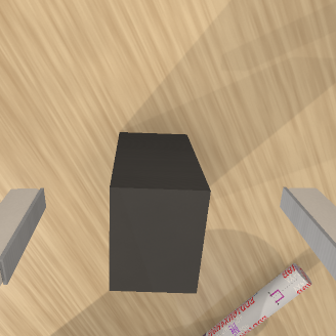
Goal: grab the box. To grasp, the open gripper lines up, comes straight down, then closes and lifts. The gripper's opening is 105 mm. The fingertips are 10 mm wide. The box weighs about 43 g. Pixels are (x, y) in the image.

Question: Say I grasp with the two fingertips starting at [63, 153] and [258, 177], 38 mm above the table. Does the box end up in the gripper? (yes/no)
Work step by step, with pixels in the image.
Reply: Way in: clear.
The fingers overlap it by 23 mm from their tips.
Width at the pads: 45 mm
Once gripped, the pads press on it head-on.
Weight: about 43 g
Center of mass: [153, 202], 30 mm horizontally from the middle of where it's gripped
The pads can hold that.
Answer: yes
